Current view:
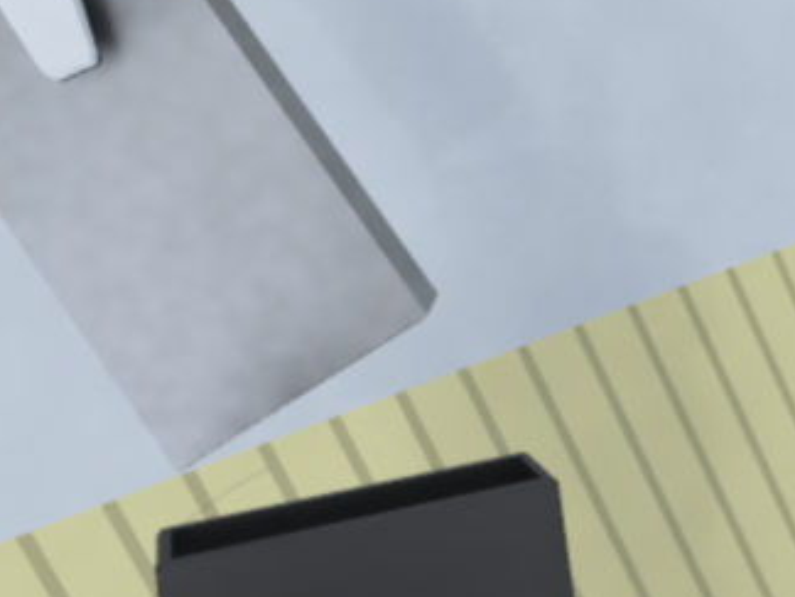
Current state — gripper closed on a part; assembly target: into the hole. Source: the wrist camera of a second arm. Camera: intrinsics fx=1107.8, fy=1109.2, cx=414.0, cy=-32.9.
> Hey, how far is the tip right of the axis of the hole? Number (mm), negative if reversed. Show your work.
Tip at (306, 385), hole at (357, 503)
Gap along the axis ≈ 9.7 mm
Pushed straight in, it lands at (318, 488)
Its miss has a component of 36.5 px left
Scale that way ≈ 10.69 px/mm
Offset = 36.5 / 10.69 = 3.4 mm
Answer: -3.4
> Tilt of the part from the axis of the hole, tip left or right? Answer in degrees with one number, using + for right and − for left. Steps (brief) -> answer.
Tip at (306, 385)
30 mm back along its center line: (131, 134)
If it were straight, that would be at (271, 79)
The difference has a component of 145.0 px left
At about 10.19 px/mm, that's 145.0 / 10.19 = 14.2 mm
Its tail end leans asin(14.2 / 30) = 28° that way, so its tip points right
Answer: +28
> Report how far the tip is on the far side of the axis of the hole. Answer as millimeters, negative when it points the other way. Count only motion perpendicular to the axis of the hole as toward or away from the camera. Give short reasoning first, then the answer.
Tip at (306, 385), hole at (357, 503)
Gap along the axis ≈ 9.7 mm
Pushed straight in, it lands at (318, 488)
Its miss has a component of 22.0 px away from the camera
Scale that way ≈ 3.7 px/mm
Offset = 22.0 / 3.7 = 5.9 mm
Answer: +5.9
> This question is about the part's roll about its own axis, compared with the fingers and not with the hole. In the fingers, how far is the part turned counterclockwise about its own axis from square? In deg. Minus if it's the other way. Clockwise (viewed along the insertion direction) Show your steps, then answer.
Across its tip, its midline runs from (188, 460) to (433, 305)
Square in the fingers, that would run from (170, 491) to (436, 285)
So it's rolled about 25° clockwise
Answer: -25
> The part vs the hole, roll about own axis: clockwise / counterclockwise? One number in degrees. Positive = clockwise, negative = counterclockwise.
+30
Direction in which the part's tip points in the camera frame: [0.58, 0.81, -0.04]
